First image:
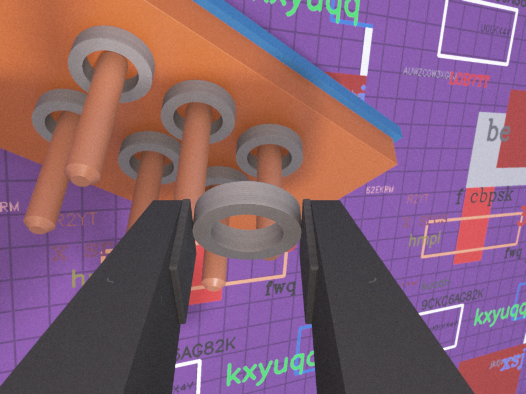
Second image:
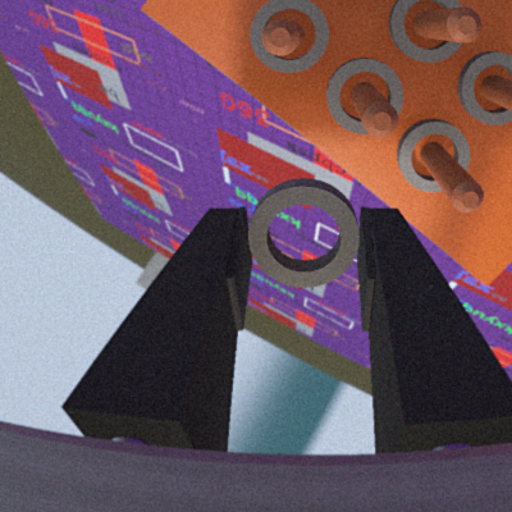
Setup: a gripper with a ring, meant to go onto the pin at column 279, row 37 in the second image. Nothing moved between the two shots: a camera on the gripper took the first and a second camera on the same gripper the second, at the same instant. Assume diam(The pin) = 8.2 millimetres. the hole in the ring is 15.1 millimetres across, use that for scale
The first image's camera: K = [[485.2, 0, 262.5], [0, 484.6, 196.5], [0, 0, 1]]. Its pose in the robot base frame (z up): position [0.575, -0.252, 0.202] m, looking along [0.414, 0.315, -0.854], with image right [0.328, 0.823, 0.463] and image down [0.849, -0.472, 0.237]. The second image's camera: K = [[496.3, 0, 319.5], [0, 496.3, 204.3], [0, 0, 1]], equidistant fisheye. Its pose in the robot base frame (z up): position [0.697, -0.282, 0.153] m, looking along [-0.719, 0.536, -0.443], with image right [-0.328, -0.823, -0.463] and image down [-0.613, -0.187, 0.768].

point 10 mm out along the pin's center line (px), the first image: (269, 289)
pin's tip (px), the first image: (269, 257)
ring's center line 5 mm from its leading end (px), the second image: (303, 237)
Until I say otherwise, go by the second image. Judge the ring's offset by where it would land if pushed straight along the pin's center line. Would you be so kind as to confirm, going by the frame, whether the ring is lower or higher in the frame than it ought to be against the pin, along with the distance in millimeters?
Lower, 39.5 mm
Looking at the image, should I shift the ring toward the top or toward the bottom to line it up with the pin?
Shift it toward the top of the image.
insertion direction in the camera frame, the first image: [0.01, -0.82, 0.58]
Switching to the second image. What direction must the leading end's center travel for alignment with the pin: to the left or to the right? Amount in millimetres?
left, 5.1 mm
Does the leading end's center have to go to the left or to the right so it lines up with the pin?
left
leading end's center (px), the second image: (304, 228)
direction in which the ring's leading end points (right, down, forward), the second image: [0.00, -0.35, 0.94]
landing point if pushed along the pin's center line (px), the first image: (248, 174)
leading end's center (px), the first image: (247, 211)
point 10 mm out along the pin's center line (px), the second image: (276, 38)
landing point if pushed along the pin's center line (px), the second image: (305, 211)
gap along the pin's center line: 10.0 mm
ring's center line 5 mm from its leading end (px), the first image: (247, 231)
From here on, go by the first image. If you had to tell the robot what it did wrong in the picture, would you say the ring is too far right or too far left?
I'd say it's too far left.
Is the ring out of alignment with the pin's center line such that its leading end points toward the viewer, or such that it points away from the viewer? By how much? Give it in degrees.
0°
